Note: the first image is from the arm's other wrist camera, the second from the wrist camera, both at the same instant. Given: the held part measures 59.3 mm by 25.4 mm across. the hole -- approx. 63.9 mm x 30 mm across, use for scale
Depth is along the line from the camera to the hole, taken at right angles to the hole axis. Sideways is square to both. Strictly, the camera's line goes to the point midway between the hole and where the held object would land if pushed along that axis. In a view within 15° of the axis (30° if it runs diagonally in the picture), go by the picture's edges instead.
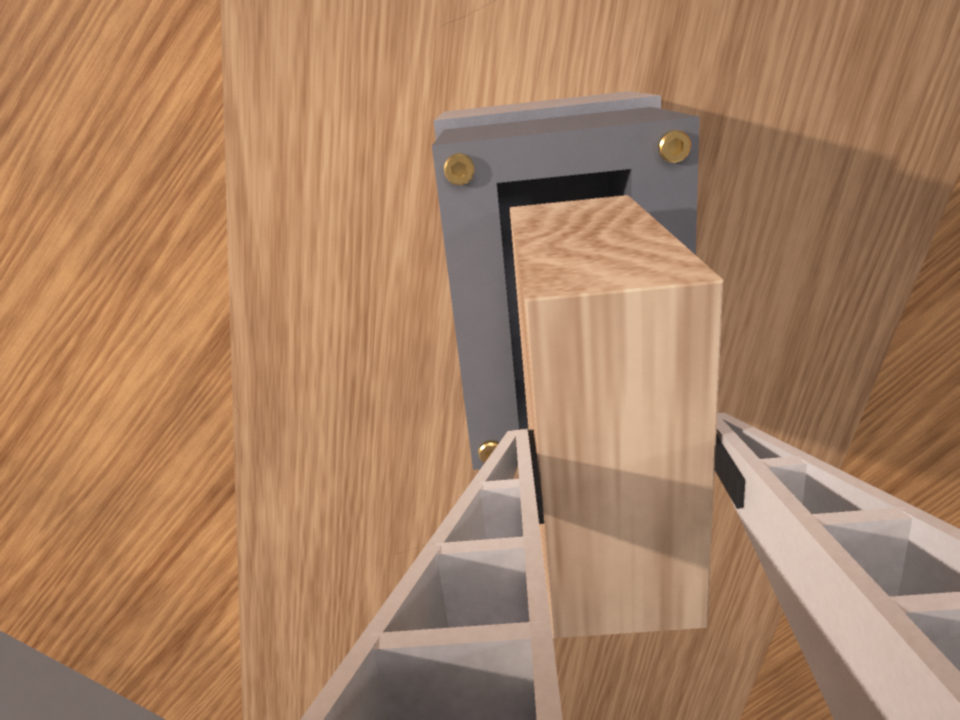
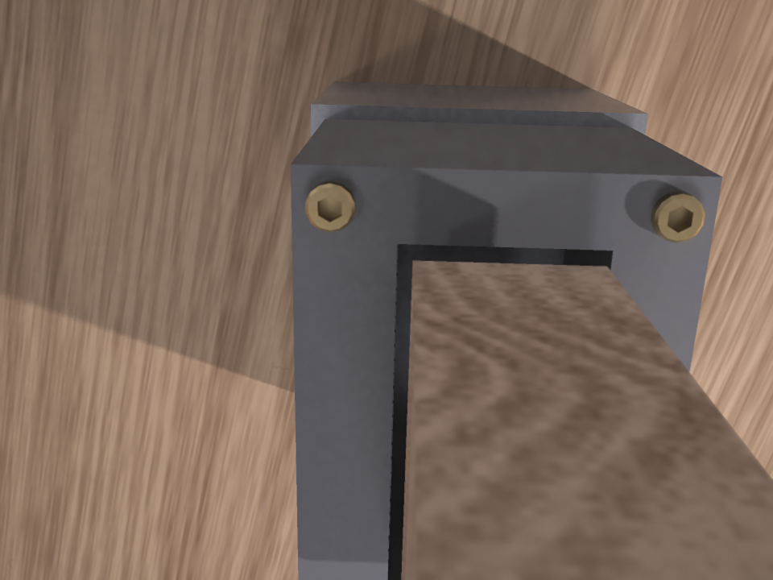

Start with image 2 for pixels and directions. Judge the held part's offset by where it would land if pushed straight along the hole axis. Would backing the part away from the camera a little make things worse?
No
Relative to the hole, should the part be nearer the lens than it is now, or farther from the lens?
Farther
